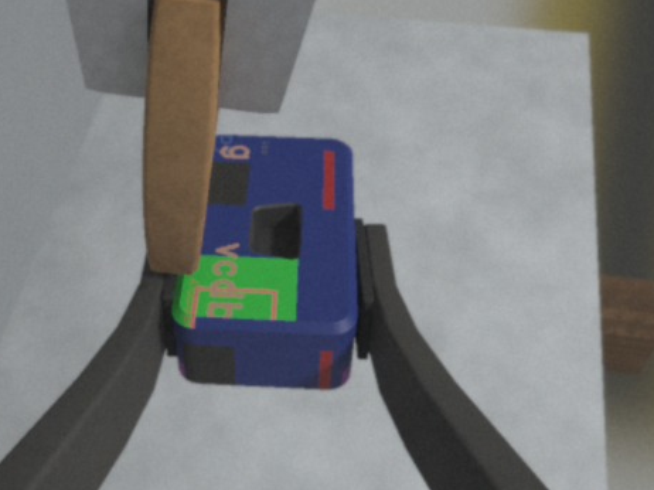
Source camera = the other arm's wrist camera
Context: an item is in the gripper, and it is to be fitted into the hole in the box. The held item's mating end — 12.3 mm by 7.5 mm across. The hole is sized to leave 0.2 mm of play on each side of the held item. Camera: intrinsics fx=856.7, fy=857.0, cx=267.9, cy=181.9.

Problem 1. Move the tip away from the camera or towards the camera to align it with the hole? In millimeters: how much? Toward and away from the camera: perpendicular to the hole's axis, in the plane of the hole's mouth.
5.7 mm away
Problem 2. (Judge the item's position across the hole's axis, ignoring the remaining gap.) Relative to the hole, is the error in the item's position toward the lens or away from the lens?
Toward the lens
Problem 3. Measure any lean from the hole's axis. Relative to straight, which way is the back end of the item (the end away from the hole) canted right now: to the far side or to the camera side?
Camera side
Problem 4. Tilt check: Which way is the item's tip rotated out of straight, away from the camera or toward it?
The tip is rotated 10.6° away from the camera.
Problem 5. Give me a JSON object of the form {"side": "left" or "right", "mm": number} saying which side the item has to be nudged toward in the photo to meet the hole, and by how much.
{"side": "right", "mm": 16.0}
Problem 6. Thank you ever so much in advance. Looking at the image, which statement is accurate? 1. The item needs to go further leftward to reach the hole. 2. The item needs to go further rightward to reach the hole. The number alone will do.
2
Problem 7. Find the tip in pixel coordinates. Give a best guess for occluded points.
(178, 238)
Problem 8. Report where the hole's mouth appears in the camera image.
(275, 229)
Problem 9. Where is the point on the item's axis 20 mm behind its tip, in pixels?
(183, 160)
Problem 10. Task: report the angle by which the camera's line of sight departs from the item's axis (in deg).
33.3
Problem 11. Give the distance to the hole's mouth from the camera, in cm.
14.5 cm
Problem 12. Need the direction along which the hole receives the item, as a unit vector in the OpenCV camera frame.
[0.00, 0.74, 0.68]
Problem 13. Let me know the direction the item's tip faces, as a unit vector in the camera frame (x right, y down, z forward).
[-0.12, 0.60, 0.79]
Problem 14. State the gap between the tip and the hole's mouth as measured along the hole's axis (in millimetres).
4.7
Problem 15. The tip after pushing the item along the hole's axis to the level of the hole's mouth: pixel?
(180, 258)
